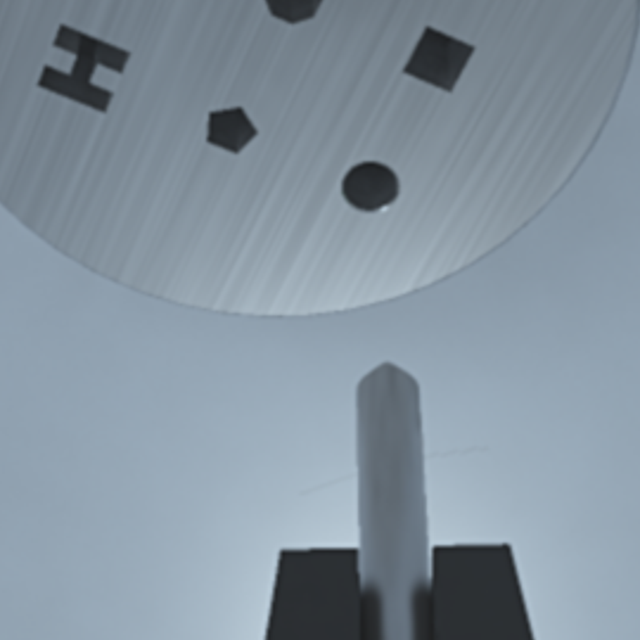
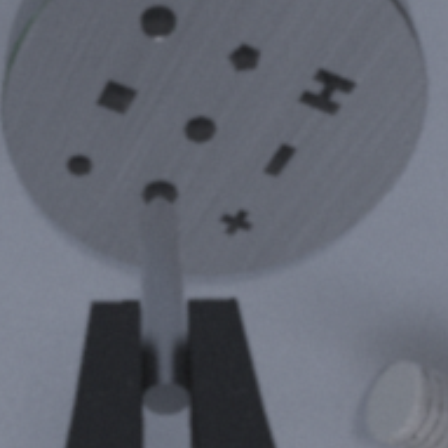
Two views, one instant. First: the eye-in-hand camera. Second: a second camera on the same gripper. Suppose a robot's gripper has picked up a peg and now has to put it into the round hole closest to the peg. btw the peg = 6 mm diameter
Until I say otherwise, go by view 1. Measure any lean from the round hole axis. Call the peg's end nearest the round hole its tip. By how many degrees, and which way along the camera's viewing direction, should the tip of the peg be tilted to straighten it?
2° away from the camera

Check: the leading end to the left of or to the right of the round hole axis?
Right

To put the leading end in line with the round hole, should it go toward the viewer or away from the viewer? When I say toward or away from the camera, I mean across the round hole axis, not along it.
Away

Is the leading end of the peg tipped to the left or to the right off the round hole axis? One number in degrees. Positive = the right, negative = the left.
0
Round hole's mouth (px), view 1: [370, 187]
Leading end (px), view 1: [387, 369]
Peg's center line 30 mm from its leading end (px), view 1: [395, 588]
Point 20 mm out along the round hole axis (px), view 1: [373, 286]
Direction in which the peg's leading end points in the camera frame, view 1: [-0.01, -0.71, 0.71]
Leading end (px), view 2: [158, 201]
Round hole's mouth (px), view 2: [158, 22]
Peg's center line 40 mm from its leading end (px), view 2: [166, 396]
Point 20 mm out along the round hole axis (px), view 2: [161, 90]
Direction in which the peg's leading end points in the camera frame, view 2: [-0.01, -0.71, 0.71]
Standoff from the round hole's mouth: 41.6 mm
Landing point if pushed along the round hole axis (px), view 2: [152, 46]
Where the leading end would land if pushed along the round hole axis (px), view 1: [378, 148]

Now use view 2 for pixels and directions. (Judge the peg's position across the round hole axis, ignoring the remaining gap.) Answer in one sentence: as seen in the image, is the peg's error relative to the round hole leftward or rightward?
Its error is leftward.
